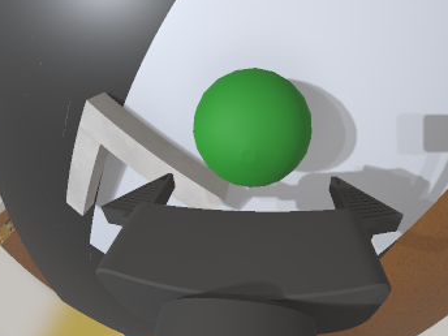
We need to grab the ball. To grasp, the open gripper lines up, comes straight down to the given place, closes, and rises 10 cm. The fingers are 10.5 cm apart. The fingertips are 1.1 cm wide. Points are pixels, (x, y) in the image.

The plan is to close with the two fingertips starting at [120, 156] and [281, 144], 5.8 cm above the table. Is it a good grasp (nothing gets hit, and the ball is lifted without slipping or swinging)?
No
